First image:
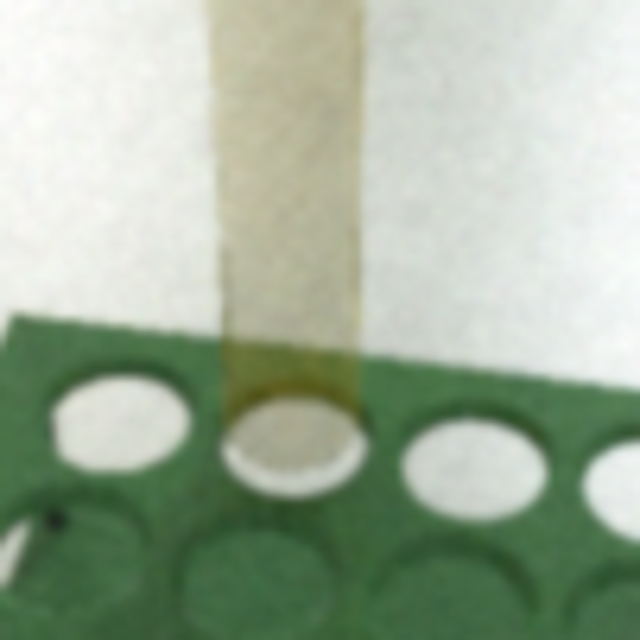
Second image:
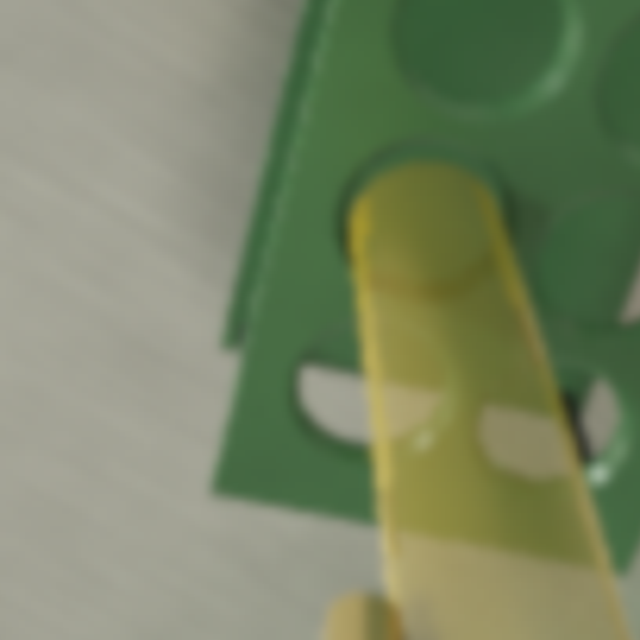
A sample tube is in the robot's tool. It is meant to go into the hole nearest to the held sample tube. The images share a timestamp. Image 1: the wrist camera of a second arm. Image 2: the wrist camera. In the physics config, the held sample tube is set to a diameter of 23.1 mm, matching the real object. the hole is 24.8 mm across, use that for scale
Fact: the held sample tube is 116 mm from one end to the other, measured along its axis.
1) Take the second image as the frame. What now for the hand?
It's lined up and straight, so guide it straight in.
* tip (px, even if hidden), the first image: (292, 427)
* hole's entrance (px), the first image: (294, 433)
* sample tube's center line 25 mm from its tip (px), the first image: (290, 322)
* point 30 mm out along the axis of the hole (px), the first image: (292, 306)
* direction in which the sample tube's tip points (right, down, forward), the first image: [-0.02, 0.77, 0.64]
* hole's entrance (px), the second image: (426, 222)
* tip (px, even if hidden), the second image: (425, 227)
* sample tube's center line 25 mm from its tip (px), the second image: (441, 300)
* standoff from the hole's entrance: 1.2 mm
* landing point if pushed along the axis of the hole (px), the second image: (424, 224)
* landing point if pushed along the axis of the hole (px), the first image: (292, 432)
